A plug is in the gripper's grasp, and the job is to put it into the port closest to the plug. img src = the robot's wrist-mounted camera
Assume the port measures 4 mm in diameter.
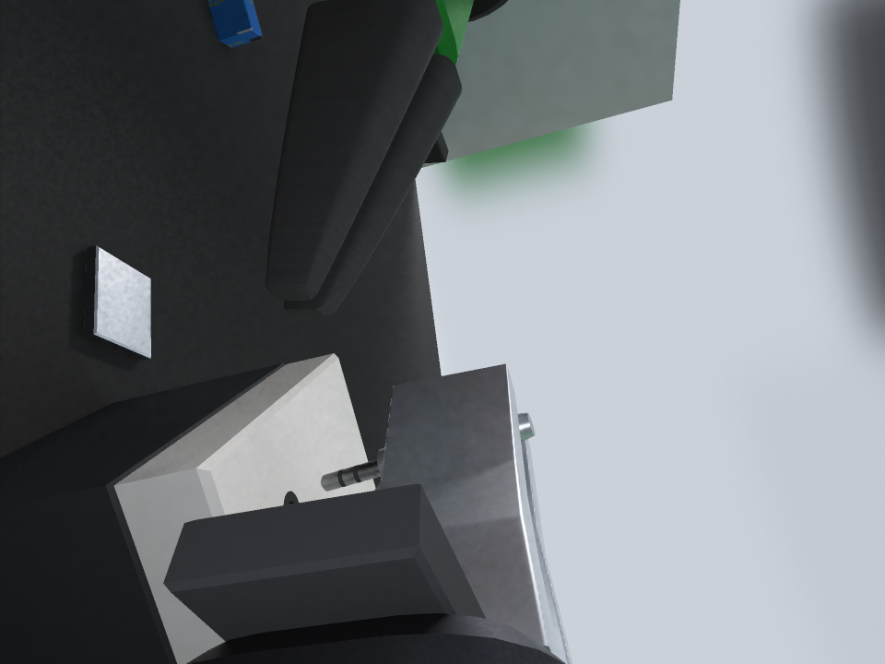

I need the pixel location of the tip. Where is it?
(323, 483)
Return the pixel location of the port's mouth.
(292, 510)
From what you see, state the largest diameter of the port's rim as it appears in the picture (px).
20 px
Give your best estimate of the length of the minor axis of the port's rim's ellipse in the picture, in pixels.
8 px
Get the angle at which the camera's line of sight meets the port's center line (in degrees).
66°
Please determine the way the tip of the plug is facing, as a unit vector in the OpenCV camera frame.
[-0.93, 0.31, 0.21]
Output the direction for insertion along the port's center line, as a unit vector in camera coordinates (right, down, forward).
[-0.96, 0.22, 0.14]
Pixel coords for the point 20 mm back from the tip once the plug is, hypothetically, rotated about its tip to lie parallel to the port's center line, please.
(415, 465)
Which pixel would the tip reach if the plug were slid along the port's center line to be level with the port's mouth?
(295, 489)
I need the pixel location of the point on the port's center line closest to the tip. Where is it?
(320, 505)
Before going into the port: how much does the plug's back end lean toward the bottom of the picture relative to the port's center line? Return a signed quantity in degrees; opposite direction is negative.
-4
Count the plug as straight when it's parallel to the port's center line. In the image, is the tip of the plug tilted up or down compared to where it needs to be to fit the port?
down
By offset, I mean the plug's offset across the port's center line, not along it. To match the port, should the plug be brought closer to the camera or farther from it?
Closer
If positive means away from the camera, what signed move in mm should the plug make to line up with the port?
-3 mm
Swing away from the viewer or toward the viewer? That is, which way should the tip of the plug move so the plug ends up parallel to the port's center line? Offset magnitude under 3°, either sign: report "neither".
Toward
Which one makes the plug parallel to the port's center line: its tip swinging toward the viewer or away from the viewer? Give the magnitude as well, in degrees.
Toward, 5°
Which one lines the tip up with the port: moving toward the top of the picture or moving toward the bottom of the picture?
Down
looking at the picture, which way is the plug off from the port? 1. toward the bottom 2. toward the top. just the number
2
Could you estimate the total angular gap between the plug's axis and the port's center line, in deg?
7°
